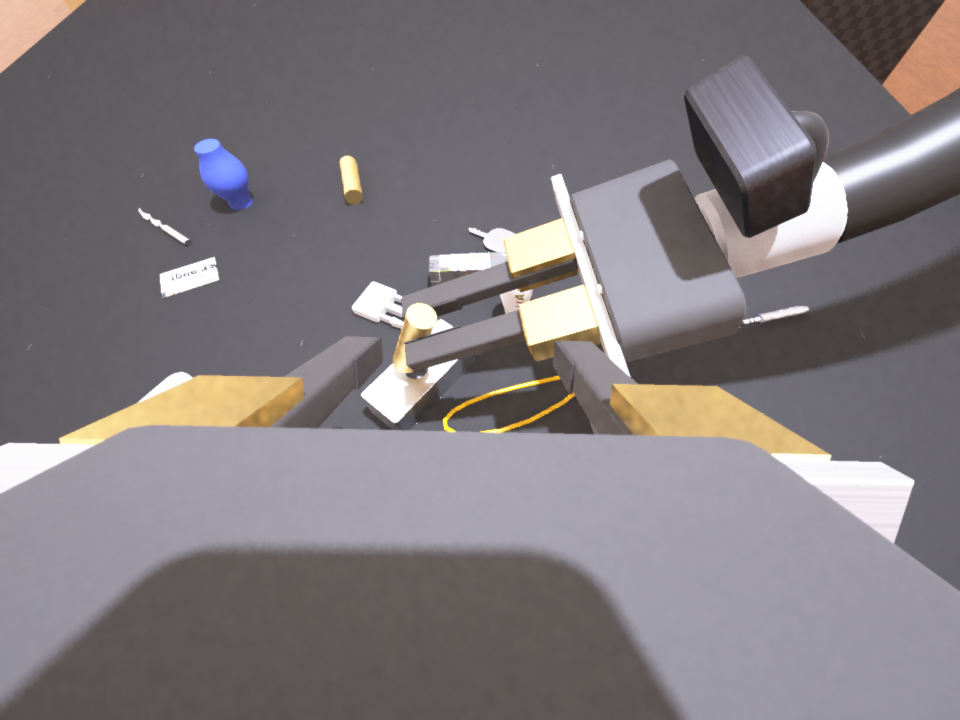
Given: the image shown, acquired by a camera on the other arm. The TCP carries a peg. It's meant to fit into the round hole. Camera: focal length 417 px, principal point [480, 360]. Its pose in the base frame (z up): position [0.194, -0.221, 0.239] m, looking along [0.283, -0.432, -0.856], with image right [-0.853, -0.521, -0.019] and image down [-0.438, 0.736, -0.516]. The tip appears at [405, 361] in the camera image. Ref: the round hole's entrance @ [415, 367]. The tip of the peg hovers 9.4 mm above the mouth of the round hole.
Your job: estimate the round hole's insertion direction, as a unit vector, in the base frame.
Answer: [0.00, 0.00, -1.00]

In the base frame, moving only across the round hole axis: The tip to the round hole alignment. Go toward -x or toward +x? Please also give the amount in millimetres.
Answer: -x, 4.0 mm

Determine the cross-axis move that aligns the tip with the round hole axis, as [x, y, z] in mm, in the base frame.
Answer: [-4.0, -3.5, 0.0]

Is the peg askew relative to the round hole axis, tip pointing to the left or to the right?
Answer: left

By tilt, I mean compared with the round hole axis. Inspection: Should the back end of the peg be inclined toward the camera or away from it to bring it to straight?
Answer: The back end should be inclined 8° away from the camera.

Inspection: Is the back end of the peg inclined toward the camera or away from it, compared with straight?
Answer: The back end is inclined 8° toward the camera.

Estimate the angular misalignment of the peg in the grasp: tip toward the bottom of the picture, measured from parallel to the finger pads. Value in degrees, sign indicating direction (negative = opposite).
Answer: 0

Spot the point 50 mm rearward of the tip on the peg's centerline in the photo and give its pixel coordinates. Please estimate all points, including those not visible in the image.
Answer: [420, 319]

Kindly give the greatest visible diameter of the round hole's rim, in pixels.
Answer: 26 px

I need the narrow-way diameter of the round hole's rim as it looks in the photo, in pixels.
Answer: 21 px

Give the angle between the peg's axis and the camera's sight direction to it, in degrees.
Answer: 29 degrees

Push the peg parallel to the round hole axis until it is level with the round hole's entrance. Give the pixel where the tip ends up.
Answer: [408, 368]

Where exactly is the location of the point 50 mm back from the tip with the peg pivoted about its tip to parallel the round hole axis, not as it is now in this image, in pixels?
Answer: [389, 314]

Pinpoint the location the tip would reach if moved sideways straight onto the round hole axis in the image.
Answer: [413, 360]
